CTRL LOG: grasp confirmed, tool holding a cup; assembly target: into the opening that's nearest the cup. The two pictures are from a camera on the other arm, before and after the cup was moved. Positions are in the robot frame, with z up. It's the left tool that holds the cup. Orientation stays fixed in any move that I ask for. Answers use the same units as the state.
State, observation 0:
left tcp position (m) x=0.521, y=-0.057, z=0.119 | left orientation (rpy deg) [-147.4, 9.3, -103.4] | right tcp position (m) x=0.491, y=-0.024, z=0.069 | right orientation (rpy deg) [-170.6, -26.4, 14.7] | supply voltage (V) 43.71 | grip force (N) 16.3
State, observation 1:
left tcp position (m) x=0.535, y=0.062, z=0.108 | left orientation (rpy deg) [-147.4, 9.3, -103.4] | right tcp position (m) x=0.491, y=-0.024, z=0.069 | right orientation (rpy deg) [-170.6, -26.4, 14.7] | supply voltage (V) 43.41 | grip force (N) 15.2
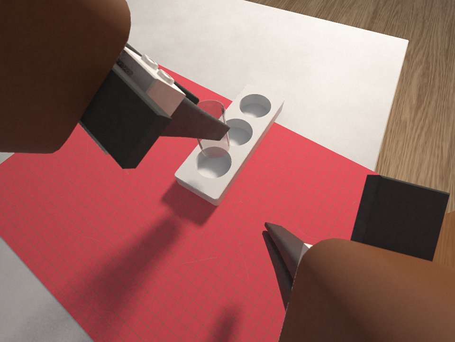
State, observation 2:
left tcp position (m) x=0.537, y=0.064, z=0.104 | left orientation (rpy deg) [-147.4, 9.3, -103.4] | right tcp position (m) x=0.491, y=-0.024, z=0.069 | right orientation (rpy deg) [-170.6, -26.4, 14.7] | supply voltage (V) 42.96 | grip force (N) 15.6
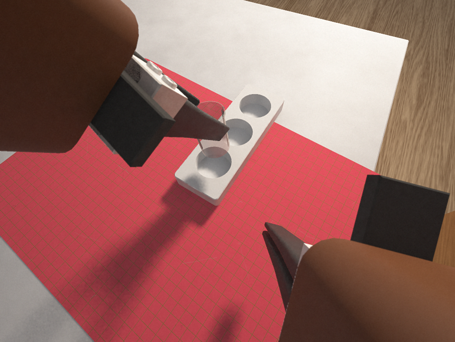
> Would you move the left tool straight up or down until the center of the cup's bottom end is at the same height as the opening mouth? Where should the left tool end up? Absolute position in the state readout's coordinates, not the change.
x=0.537, y=0.064, z=0.079
